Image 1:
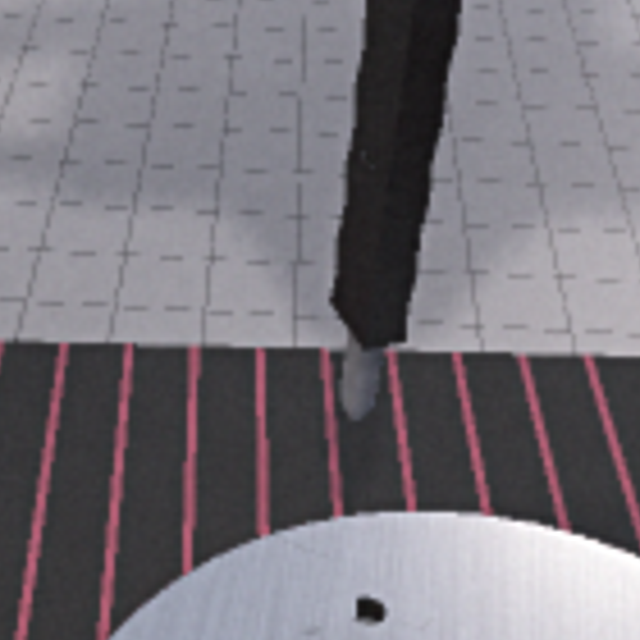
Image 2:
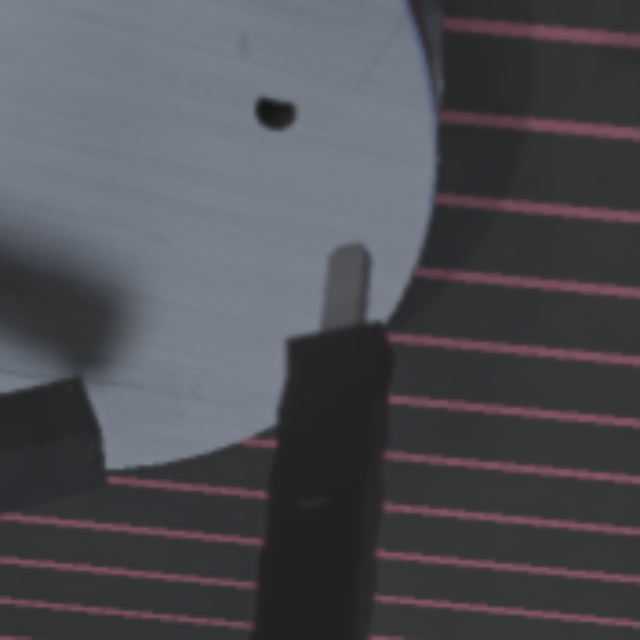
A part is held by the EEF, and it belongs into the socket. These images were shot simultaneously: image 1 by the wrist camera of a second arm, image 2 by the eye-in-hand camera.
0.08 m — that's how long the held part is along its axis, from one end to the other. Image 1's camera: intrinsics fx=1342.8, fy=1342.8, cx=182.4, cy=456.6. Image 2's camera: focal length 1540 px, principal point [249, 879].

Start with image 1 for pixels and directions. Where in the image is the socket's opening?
[367, 611]

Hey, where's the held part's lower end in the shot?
[354, 412]

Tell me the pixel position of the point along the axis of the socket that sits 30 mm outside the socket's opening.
[401, 394]

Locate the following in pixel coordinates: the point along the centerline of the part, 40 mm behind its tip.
[408, 31]

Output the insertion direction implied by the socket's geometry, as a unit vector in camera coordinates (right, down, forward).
[-0.01, 0.73, 0.69]

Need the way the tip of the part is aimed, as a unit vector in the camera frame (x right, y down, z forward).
[-0.02, 0.73, 0.68]

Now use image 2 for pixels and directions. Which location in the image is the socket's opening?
[275, 111]

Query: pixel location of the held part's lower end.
[351, 250]

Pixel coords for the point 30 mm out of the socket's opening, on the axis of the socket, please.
[239, 349]

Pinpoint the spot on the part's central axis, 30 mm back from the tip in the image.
[321, 534]

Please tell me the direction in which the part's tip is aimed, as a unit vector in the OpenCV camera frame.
[0.10, -0.88, 0.46]

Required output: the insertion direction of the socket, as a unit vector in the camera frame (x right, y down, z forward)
[0.11, -0.88, 0.47]

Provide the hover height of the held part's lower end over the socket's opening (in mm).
20.6 mm

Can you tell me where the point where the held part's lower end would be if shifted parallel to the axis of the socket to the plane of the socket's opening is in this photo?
[368, 90]

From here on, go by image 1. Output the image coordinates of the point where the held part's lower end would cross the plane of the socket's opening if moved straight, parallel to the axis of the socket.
[335, 553]

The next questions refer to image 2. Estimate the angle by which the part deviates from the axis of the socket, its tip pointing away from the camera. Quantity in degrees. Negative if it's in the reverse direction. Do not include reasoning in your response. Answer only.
-0.7

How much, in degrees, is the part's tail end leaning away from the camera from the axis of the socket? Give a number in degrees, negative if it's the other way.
0.7

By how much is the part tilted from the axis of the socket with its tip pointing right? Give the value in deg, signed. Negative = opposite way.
-0.2

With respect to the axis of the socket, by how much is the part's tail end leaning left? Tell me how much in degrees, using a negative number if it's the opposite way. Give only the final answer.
-0.2

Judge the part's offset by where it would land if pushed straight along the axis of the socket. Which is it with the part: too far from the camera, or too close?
Too close to the camera, 3.3 mm.

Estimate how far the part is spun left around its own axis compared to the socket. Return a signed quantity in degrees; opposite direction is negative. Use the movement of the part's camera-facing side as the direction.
29.7

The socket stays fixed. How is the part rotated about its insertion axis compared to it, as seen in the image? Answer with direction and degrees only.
counterclockwise 29.7 degrees

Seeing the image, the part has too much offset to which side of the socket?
The right

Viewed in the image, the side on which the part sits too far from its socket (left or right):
Right
